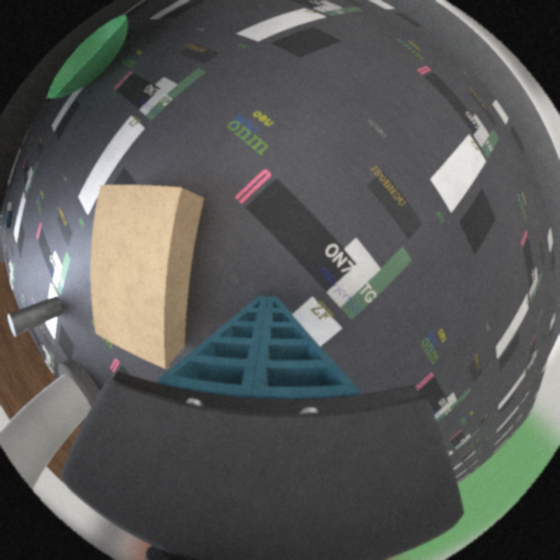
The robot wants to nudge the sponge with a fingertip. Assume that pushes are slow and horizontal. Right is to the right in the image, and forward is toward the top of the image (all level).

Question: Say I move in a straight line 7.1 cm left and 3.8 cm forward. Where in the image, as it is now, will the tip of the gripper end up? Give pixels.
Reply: (155, 242)

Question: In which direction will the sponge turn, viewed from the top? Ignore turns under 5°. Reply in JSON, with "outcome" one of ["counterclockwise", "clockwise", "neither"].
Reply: {"outcome": "counterclockwise"}
